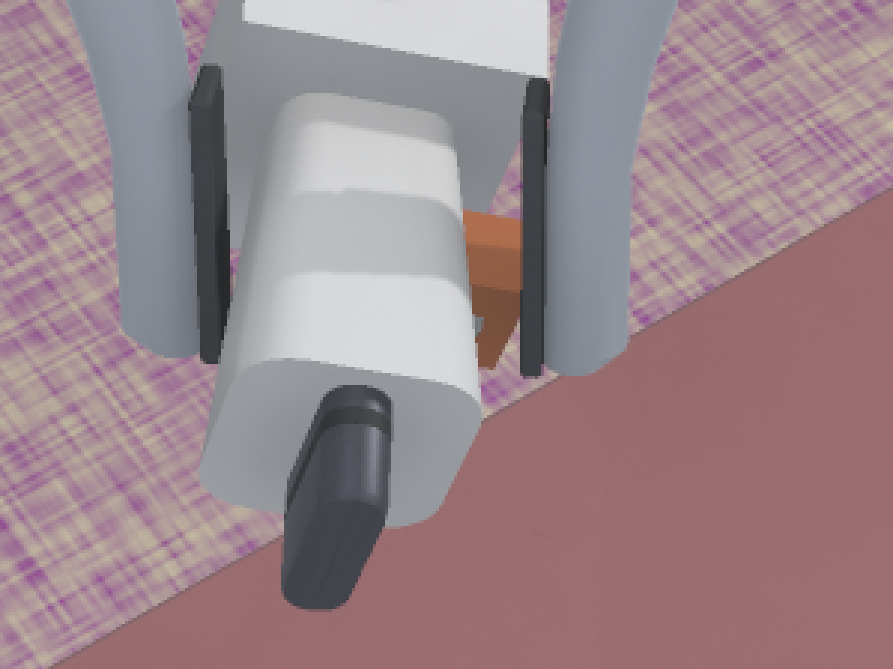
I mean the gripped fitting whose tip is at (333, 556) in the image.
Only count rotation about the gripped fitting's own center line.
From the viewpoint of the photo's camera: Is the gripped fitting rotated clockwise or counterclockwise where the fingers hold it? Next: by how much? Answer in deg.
17.1° clockwise
